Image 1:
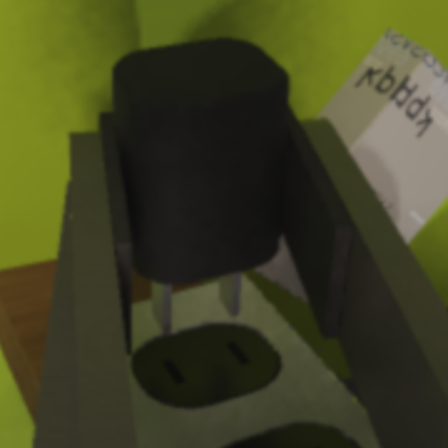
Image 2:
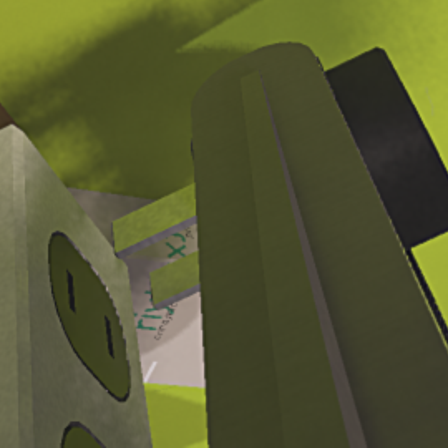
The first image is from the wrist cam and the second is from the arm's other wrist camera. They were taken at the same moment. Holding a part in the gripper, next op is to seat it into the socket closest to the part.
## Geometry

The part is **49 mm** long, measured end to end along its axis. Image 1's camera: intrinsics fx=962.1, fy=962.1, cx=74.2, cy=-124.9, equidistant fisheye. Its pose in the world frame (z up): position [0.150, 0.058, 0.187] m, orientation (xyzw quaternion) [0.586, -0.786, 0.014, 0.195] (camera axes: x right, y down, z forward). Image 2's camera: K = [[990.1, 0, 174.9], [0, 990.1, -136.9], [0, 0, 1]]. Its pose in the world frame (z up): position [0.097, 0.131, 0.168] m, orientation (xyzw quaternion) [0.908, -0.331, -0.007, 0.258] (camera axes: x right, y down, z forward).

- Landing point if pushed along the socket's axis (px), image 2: (86, 288)
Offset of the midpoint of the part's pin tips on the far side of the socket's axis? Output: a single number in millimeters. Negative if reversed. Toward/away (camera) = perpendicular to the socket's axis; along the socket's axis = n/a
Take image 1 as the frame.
3.7
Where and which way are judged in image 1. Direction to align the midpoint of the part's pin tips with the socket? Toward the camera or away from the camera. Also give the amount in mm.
3.7 mm toward
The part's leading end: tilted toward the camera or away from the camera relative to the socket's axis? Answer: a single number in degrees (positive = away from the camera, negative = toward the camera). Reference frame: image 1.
0
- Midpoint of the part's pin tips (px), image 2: (133, 267)
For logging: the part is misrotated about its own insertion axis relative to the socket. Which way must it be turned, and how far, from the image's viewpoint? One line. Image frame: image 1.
counterclockwise 5 degrees
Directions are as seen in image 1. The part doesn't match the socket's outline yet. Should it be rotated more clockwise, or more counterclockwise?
It should be rotated more counterclockwise.
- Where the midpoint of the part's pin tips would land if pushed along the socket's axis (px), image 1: (193, 349)
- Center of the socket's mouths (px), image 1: (206, 362)
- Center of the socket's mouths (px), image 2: (90, 314)
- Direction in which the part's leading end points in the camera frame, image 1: [0.04, 0.97, 0.23]
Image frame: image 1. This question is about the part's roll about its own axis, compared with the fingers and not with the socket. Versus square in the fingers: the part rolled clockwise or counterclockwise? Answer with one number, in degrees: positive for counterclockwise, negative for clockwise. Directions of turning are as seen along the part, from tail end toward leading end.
13
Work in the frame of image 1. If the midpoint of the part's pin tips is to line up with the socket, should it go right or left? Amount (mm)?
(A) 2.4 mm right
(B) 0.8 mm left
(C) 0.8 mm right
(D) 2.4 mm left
A
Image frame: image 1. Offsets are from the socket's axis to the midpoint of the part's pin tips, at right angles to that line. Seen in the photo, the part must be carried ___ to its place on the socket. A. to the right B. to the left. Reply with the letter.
A
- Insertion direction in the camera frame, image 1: [0.02, 0.97, 0.23]
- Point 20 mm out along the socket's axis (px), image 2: (209, 260)
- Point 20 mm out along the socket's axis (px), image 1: (211, 276)
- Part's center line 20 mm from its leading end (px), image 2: (249, 212)
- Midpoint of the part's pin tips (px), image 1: (195, 316)
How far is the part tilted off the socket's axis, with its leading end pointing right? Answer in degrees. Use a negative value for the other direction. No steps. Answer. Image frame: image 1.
1
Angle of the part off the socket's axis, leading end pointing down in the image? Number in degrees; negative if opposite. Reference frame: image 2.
1
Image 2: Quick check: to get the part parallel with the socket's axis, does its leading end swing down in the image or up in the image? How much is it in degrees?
1° up
